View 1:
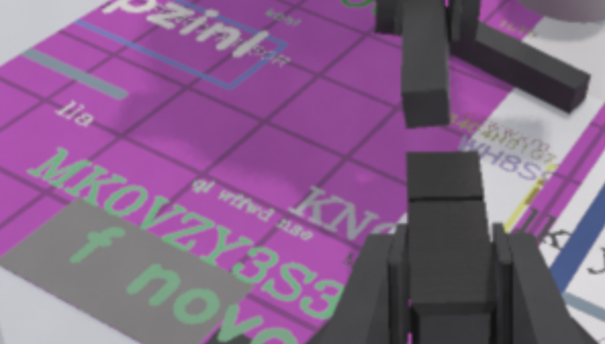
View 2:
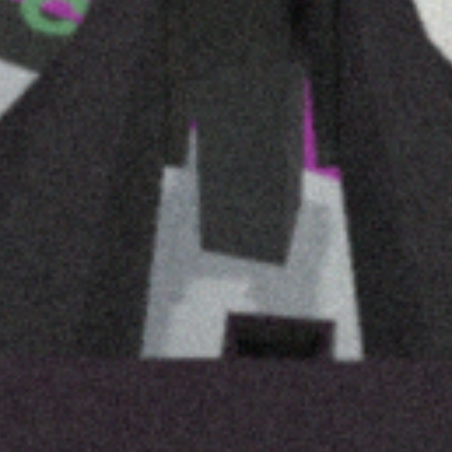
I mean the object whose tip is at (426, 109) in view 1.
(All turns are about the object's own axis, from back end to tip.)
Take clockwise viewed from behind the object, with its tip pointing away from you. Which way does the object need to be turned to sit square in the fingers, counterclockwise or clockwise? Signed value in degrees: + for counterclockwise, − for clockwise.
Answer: +13

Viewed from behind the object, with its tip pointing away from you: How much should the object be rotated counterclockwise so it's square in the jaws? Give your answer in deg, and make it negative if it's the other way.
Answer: +13

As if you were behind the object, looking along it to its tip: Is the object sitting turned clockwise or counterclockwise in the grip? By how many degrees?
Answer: clockwise, 13°

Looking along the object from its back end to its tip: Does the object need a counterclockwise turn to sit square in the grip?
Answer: yes
